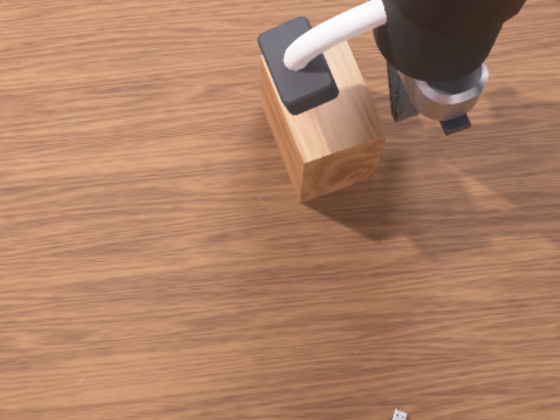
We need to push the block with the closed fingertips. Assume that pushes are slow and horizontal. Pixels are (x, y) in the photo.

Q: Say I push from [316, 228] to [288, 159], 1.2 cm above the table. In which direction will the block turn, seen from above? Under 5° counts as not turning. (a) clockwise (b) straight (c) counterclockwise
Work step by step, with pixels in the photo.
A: In the photo, it goes mostly up.
The center of mass is at [319, 118]. Projected to the push's height, it's at [317, 134].
The push's line passes left of the center of mass.
Pushing up, left of the center of mass, turns it clockwise.
Answer: a
